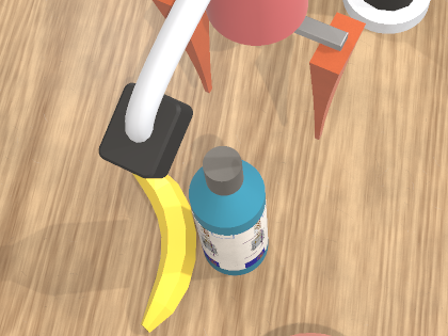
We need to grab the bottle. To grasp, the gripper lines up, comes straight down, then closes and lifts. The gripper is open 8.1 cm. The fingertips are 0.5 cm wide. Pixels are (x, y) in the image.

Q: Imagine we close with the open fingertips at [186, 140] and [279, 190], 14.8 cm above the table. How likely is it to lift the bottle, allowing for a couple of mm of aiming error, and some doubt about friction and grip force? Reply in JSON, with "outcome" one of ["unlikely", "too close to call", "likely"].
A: {"outcome": "too close to call"}
